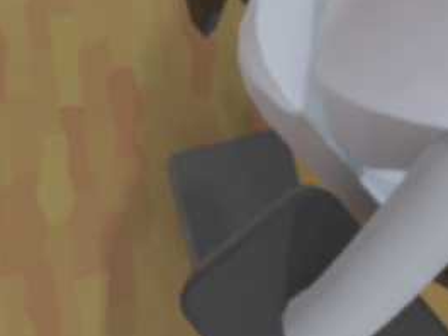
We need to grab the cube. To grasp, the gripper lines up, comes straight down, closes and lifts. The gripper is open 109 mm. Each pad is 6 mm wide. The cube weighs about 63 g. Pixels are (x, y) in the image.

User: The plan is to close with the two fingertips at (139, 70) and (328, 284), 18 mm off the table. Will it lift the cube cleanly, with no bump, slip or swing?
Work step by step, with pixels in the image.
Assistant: Way in: clear.
The fingers overlap it by 23 mm from their tips.
Width at the pads: 45 mm
Once gripped, the pads press on it about 20° from head-on.
Weight: about 63 g
Center of mass: (234, 199), 7 mm horizontally from the middle of where it's gripped
The pads can hold that.
Answer: Yes.
